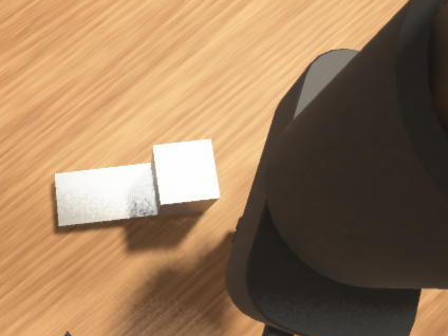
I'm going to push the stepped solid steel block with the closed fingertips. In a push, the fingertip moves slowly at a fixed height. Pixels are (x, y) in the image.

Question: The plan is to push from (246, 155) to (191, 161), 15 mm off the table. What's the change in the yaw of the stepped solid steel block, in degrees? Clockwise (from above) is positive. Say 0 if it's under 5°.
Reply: -6
